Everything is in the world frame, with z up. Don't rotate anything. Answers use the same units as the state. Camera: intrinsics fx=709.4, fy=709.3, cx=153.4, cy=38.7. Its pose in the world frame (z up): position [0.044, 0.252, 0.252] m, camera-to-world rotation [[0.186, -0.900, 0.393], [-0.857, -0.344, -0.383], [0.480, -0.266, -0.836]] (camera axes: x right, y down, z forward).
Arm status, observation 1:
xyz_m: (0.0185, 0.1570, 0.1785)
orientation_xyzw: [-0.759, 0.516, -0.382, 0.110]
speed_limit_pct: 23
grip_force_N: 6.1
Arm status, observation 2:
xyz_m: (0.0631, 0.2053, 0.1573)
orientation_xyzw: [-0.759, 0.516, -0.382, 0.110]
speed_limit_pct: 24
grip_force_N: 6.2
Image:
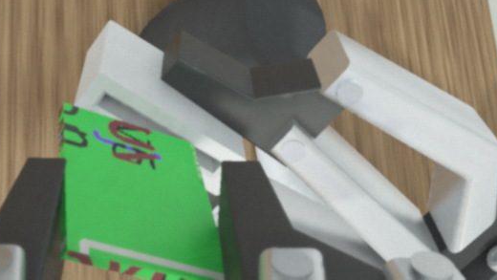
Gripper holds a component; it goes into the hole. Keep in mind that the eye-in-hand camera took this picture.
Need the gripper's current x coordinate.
0.0631 m
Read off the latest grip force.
6.2 N
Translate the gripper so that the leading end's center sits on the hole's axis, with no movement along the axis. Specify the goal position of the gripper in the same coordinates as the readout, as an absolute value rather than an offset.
(0.0616, 0.1989, 0.1579)
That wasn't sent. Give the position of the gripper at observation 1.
(0.0185, 0.1570, 0.1785)
